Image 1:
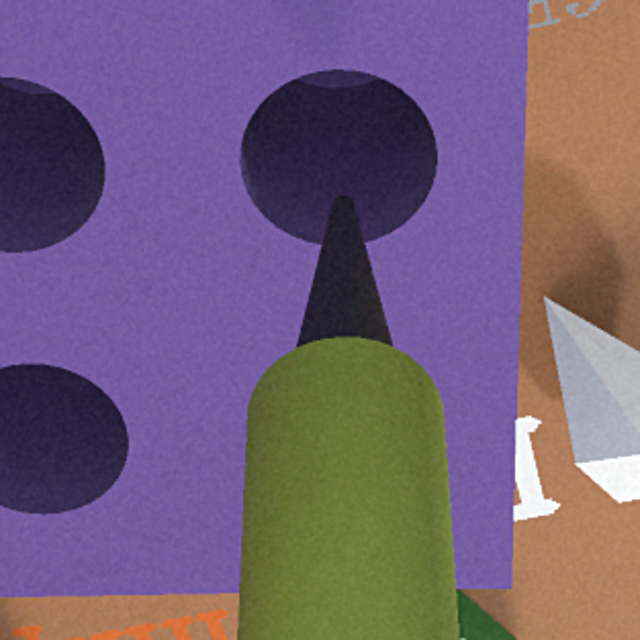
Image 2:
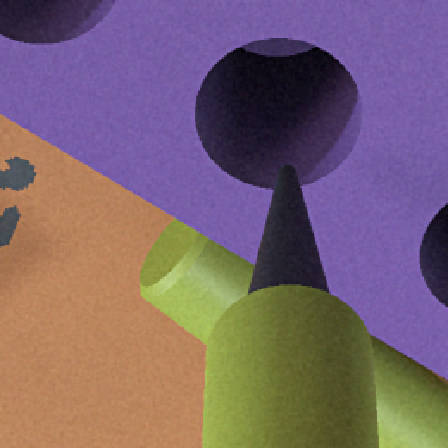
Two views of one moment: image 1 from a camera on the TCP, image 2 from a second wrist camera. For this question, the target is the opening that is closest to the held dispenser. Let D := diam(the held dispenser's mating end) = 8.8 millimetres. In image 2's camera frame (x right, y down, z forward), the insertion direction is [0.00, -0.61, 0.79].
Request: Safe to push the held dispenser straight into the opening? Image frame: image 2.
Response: Yes. It's lined up and straight, so push it straight in.
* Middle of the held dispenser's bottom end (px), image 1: x=343, y=205
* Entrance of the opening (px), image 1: x=338, y=160
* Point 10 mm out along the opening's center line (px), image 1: x=339, y=221
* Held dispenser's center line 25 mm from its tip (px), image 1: x=345, y=381
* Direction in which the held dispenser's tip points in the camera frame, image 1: [0.00, -0.61, 0.79]
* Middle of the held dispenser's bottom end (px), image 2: x=287, y=173
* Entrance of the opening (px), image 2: x=278, y=115
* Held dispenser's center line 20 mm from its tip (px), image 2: x=288, y=289
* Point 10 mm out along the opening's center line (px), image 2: x=278, y=166
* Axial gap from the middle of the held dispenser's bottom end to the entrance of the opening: 9.6 mm
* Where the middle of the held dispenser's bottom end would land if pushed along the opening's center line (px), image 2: x=286, y=124
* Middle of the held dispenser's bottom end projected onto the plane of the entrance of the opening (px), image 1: x=342, y=146
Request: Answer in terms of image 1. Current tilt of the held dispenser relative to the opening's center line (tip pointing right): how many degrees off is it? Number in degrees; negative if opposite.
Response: 0
